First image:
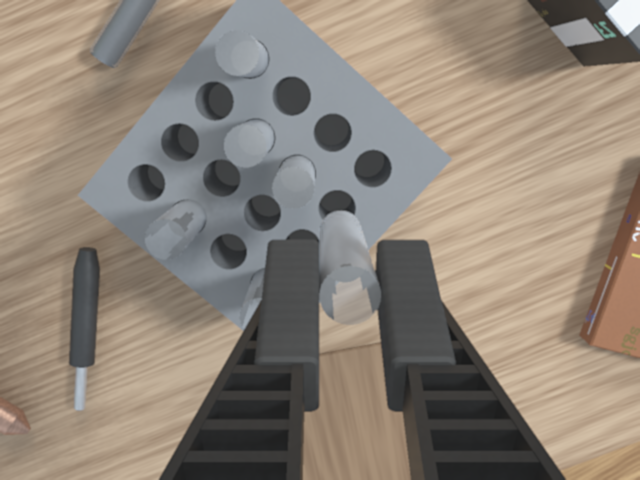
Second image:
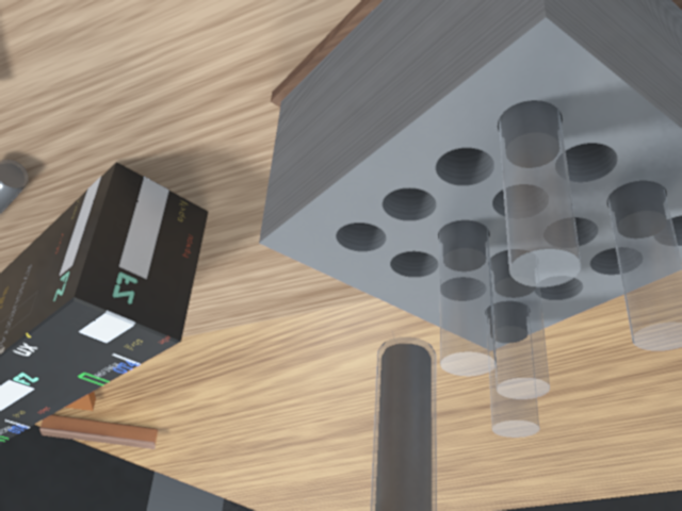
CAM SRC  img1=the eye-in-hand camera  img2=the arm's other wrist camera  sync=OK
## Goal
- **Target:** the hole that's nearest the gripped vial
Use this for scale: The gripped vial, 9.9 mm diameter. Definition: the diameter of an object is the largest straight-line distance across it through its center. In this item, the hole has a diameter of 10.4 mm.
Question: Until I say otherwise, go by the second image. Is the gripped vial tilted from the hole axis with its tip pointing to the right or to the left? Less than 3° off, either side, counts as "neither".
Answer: neither
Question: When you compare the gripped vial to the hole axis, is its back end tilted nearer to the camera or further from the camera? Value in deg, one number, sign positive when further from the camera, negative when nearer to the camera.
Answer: 0.0
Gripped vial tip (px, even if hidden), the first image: (340, 230)
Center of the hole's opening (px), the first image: (337, 208)
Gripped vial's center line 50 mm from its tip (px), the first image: (349, 292)
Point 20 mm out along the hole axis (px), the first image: (339, 221)
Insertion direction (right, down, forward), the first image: [0.00, -0.21, 0.98]
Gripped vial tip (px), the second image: (406, 349)
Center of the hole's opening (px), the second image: (409, 204)
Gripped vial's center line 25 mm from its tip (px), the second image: (403, 499)
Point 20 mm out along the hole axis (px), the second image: (407, 294)
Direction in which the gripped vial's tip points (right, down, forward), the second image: [0.07, -0.83, 0.56]
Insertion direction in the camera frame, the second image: [0.07, -0.83, 0.56]
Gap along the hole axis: 30.8 mm
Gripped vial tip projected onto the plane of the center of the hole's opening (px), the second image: (409, 204)
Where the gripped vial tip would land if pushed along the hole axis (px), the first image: (337, 208)
